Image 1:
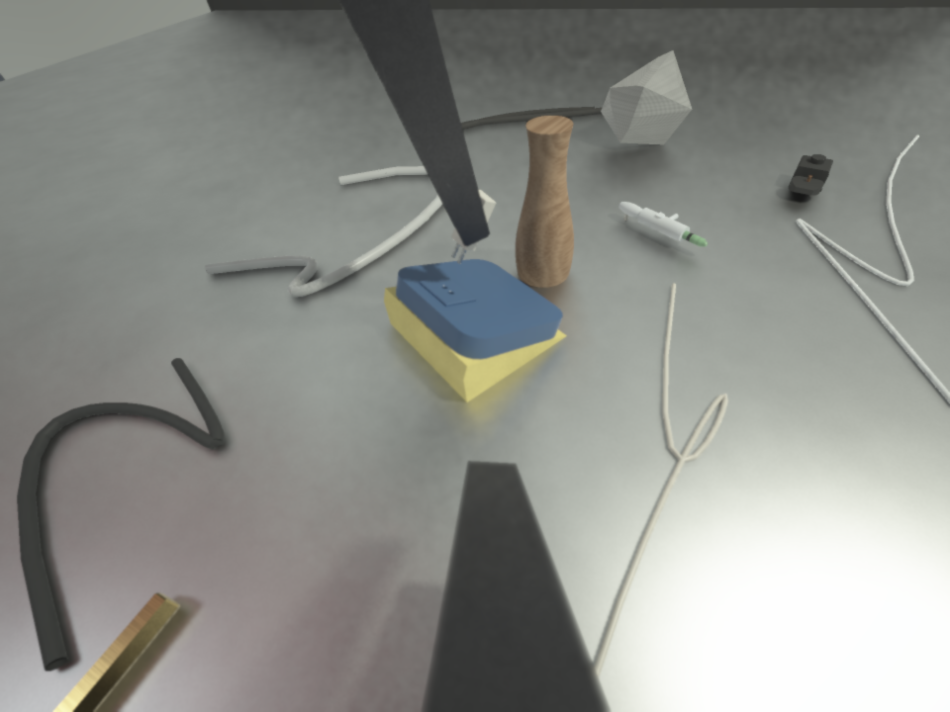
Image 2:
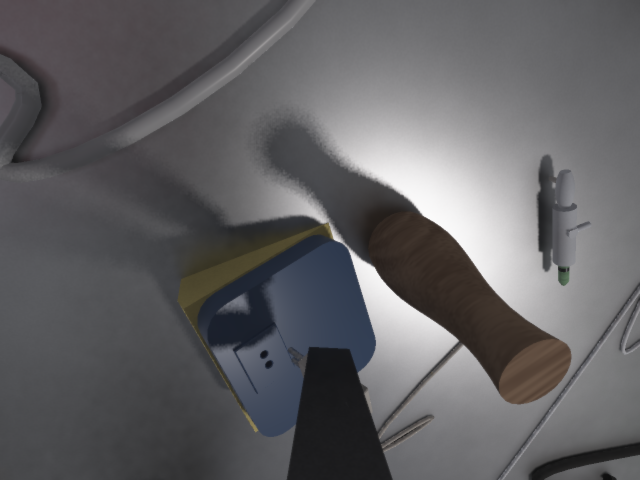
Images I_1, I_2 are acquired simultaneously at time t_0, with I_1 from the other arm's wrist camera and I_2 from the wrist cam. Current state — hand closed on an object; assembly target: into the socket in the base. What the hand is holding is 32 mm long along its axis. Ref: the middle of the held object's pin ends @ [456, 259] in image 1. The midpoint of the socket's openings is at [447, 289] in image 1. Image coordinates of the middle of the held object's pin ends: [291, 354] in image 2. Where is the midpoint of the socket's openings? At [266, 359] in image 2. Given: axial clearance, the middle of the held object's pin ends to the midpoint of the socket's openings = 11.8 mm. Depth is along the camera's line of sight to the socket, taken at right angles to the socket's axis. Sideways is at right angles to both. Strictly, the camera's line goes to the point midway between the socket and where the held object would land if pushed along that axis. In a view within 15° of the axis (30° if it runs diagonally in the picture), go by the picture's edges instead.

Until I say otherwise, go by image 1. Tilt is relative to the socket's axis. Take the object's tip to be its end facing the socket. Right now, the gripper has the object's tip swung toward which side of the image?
Left

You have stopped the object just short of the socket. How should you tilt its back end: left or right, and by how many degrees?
Left, 11°

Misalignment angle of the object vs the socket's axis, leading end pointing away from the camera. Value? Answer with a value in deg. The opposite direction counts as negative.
0

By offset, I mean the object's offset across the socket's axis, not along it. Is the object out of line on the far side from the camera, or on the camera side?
On the far side from the camera, 8.1 mm.

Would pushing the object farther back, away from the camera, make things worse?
Yes

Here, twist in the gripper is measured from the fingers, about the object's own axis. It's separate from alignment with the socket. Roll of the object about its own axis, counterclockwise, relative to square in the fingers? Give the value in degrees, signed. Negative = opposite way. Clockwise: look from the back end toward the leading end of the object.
21
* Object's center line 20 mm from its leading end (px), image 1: [472, 220]
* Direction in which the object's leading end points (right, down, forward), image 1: [-0.40, 0.75, 0.53]
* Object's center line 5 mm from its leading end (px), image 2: [301, 361]
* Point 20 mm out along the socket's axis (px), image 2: [294, 390]
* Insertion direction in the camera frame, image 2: [-0.55, -0.24, 0.80]
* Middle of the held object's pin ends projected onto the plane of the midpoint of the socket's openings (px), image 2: [275, 338]
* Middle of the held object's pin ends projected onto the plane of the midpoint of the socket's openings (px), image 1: [451, 282]

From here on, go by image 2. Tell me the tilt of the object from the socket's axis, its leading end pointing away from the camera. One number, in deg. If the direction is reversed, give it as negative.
-9
